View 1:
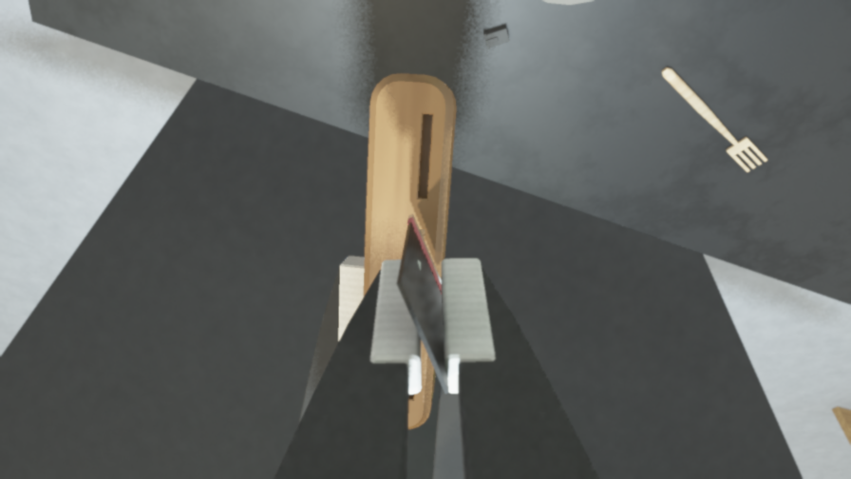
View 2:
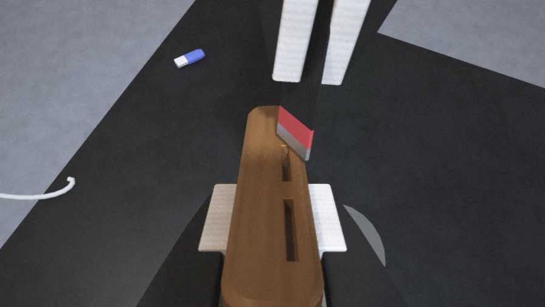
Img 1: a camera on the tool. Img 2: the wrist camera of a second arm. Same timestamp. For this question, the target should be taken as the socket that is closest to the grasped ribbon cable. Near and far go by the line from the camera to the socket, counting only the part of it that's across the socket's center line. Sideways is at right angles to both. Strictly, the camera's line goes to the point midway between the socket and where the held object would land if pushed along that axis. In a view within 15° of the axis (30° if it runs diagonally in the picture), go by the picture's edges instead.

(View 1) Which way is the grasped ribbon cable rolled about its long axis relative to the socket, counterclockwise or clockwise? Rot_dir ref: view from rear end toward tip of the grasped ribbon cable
counterclockwise
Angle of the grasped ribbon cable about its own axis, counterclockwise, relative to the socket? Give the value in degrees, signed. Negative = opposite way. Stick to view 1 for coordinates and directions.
26.0
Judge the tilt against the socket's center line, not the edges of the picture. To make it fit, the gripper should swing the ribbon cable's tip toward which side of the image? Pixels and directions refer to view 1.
Right
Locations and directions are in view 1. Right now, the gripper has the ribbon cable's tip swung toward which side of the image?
Left
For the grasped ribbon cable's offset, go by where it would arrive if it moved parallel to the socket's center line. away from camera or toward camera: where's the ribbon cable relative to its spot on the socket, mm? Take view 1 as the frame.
toward camera, 6.1 mm
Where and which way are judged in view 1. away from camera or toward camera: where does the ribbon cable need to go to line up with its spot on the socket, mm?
away from camera, 6.1 mm
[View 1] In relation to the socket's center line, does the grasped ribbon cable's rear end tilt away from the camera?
no
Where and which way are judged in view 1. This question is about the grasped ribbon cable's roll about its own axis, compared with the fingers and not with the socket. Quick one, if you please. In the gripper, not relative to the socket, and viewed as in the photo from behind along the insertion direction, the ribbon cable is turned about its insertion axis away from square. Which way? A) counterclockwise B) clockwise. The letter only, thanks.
A
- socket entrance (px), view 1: (417,267)
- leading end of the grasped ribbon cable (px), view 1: (425,249)
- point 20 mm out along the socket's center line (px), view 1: (407,294)
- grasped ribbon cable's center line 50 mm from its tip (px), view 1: (423,332)
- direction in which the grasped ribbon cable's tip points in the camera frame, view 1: [0.01, -0.24, 0.97]
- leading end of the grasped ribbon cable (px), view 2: (291,145)
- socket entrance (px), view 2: (286,161)
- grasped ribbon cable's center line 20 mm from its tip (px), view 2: (299,86)
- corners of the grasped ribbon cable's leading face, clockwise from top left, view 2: (276,132), (279,132), (308,160), (305,160)
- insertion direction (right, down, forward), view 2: [0.00, 0.86, 0.51]
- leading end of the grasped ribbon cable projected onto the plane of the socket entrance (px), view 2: (291,152)
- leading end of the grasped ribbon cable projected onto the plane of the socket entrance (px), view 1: (426,246)
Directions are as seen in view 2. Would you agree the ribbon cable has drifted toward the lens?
No
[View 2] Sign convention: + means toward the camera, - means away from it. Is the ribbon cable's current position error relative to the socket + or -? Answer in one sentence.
The error is -.
